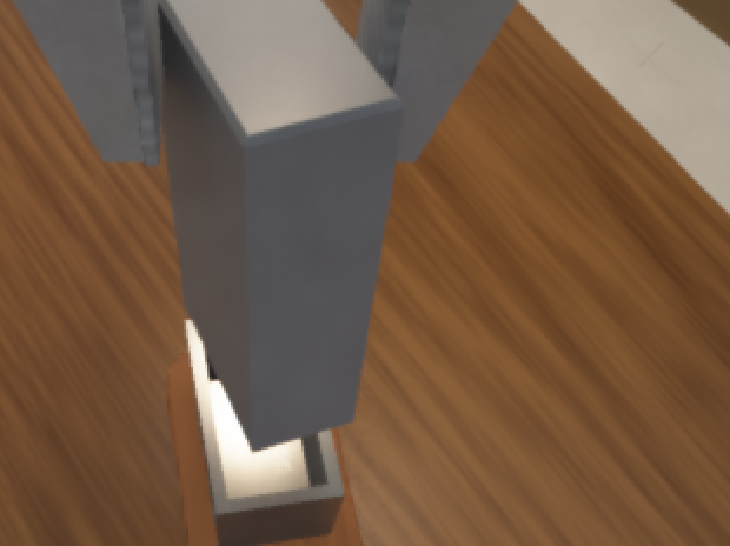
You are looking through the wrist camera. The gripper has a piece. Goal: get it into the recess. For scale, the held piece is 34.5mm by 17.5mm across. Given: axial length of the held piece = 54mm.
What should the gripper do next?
Tilt the piece's top 2 degrees to the right and 11 degrees toward the viewer, pivoting on its bottom. Roll it 11 degrees clockwise, as seen from its top. Then push it straight in.

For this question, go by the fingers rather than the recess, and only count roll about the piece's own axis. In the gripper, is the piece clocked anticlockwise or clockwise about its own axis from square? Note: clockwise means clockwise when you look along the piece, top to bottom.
Anticlockwise

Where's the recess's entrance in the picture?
(262, 404)

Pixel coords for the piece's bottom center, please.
(264, 363)

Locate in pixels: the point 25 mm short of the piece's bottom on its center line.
(264, 245)

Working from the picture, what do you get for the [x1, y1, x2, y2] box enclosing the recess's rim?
[199, 317, 328, 499]

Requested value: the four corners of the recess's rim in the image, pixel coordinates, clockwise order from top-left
(199, 330), (293, 317), (328, 484), (227, 499)

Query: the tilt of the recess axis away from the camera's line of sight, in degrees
27

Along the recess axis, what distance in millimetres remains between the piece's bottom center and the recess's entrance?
15 mm

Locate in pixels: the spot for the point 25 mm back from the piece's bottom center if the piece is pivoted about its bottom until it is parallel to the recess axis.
(270, 271)

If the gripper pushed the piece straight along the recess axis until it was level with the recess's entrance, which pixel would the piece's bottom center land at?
(261, 404)

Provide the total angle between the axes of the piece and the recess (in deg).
11
